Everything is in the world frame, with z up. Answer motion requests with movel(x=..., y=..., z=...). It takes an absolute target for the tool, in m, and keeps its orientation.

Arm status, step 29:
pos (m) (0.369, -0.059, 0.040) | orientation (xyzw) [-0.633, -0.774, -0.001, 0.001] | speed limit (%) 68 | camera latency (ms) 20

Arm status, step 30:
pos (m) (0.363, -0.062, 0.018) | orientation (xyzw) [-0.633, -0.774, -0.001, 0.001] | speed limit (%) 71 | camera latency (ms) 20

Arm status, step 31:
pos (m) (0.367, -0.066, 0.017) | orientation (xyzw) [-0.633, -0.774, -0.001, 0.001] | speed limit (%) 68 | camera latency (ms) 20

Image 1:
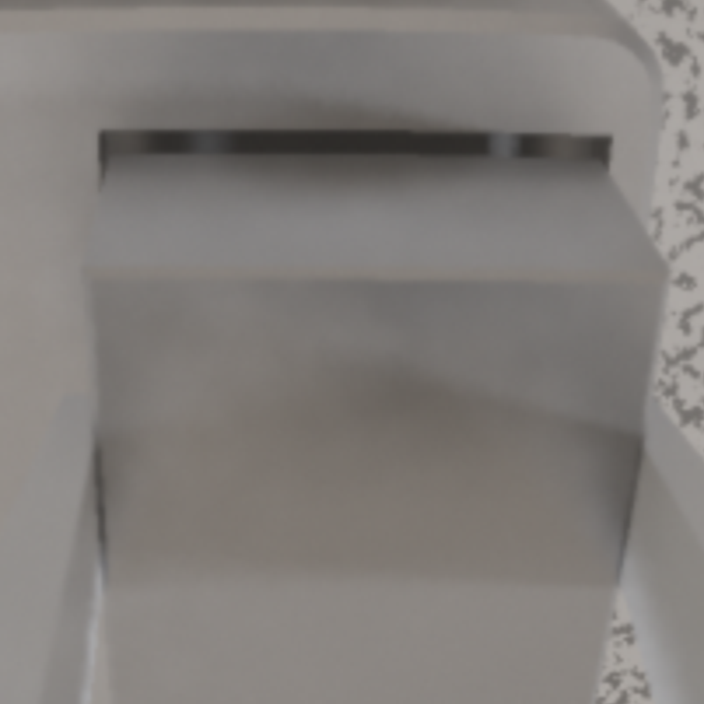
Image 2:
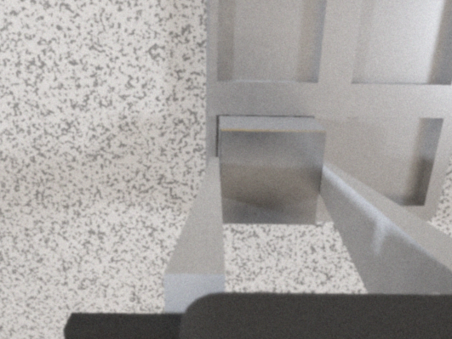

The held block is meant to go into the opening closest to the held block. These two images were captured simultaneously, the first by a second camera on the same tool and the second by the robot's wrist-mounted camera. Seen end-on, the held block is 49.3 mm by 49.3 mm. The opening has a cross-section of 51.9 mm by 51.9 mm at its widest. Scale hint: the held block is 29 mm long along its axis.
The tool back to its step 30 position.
movel(x=0.363, y=-0.062, z=0.018)
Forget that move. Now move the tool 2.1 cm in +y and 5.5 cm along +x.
movel(x=0.422, y=-0.045, z=0.017)
